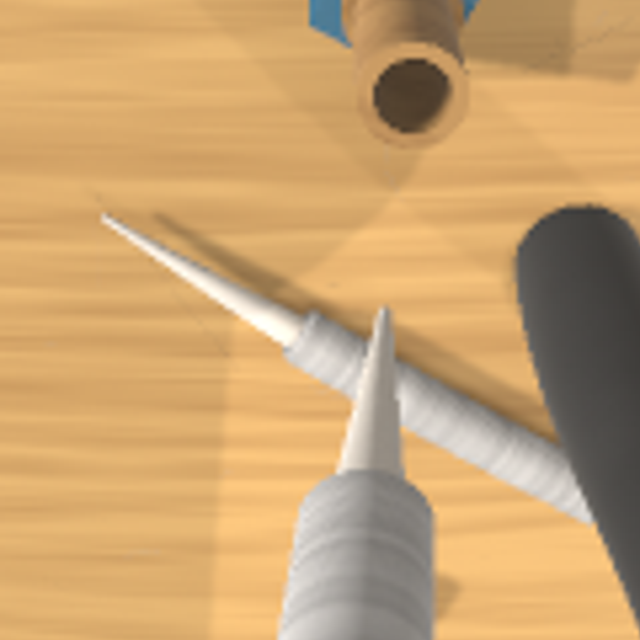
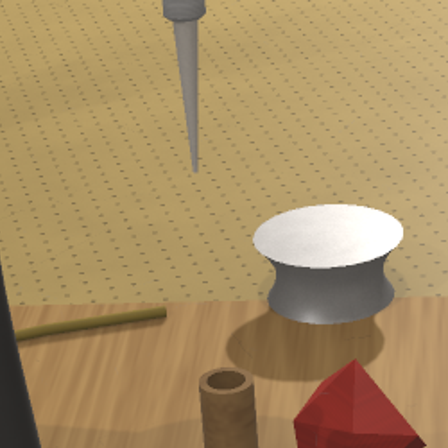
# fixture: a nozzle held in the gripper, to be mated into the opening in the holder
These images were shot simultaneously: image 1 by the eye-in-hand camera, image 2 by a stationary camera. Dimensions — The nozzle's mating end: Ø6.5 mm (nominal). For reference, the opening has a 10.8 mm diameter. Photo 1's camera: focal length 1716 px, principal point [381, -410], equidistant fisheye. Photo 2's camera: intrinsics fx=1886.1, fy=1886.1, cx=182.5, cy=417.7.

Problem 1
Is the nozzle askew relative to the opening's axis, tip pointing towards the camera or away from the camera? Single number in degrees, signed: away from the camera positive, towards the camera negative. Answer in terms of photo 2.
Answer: -3
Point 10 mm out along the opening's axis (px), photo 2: [223, 348]

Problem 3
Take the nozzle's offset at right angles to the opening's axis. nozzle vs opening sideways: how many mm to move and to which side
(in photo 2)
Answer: 3.5 mm, right

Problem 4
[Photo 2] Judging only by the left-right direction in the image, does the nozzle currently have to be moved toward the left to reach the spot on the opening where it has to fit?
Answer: No

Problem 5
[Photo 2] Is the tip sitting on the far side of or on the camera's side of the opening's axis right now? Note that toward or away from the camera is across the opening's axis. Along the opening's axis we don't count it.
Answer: Far side
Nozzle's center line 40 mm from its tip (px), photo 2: [185, 21]
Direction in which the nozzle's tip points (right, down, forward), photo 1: [0.04, -0.01, 1.00]
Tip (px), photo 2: [195, 172]
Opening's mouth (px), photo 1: [413, 96]
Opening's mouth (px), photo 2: [226, 380]
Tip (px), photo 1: [385, 311]
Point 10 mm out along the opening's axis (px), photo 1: [416, 119]
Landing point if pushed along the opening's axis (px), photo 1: [375, 127]
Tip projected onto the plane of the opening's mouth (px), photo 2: [212, 371]
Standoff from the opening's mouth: 59.4 mm
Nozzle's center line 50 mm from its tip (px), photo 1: [361, 580]

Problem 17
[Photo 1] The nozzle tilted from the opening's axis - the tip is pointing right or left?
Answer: Right

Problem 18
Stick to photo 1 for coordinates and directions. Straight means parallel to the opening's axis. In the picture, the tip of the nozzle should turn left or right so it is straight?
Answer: left
